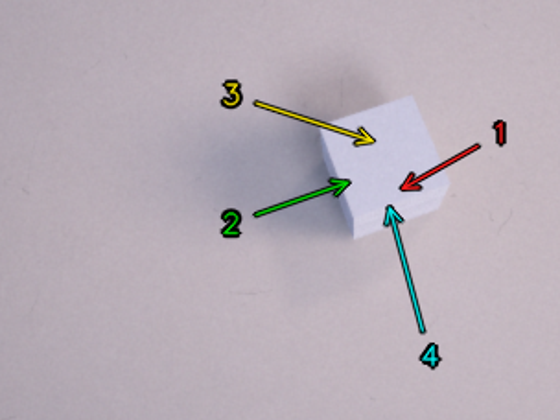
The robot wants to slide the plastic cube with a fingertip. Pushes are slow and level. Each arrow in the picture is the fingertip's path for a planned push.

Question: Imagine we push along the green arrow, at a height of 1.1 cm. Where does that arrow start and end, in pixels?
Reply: From (255, 214) to (347, 182)

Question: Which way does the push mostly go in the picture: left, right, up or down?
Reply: right

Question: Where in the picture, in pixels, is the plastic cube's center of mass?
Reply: (381, 169)

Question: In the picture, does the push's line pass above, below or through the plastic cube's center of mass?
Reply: Through it

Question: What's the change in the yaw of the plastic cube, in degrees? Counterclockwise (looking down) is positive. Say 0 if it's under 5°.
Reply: 0
